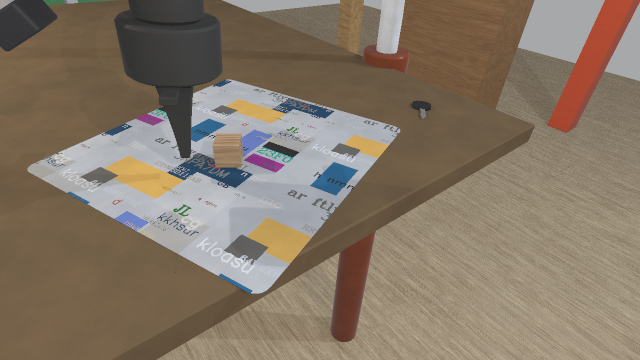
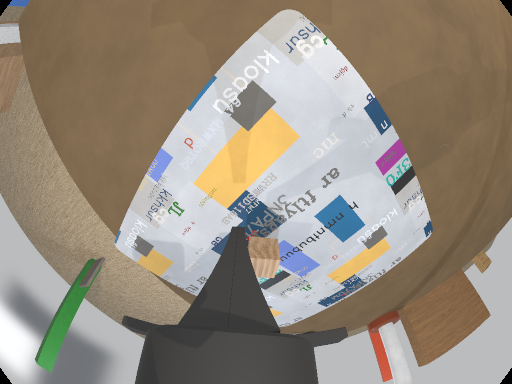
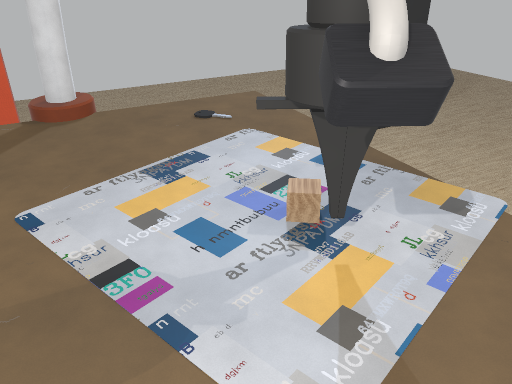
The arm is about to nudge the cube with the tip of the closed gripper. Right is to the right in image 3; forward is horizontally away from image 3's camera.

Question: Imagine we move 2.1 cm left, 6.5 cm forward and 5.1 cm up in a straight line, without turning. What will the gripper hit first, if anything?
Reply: Nothing
